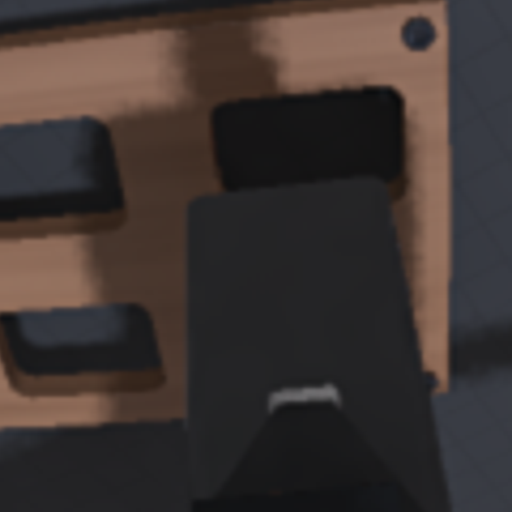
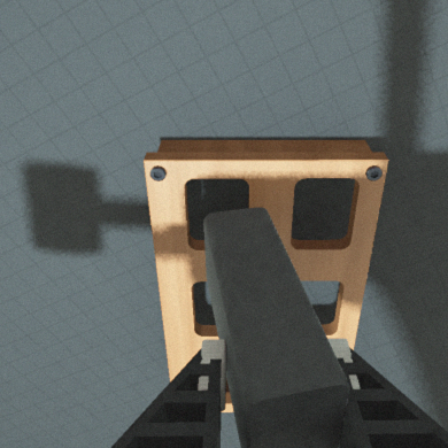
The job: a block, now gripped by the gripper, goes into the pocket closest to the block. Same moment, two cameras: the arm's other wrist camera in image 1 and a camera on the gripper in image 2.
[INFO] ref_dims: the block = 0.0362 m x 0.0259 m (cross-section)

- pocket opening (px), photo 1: (310, 154)
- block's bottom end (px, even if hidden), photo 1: (290, 233)
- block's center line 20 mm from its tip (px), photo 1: (299, 318)
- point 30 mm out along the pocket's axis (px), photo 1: (322, 247)
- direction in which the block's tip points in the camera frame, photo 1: [-0.05, -0.65, 0.76]
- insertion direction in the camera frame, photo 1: [-0.01, -0.49, 0.87]
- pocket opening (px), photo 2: (217, 216)
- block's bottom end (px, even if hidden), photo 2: (236, 246)
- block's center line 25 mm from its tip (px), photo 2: (249, 288)
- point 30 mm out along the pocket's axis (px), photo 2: (214, 262)
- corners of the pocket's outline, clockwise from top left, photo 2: (183, 178), (249, 178), (248, 250), (188, 250)
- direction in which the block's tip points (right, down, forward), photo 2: [-0.21, -0.47, 0.86]
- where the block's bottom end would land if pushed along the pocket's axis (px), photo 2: (236, 226)
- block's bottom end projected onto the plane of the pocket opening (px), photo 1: (287, 192)

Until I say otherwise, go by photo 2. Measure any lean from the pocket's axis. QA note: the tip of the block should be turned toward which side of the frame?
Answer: Right

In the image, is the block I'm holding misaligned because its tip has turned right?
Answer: No

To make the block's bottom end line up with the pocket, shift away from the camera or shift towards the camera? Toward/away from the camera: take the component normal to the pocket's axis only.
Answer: towards

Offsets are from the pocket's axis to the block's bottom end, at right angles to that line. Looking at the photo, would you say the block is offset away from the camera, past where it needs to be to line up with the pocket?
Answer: Yes

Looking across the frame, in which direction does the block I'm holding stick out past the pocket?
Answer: To the right.

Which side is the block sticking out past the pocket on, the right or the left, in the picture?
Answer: right

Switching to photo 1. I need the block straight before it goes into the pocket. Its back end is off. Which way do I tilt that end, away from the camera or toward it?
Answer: Toward the camera.

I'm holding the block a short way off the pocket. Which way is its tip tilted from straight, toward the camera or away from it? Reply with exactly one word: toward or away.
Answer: toward
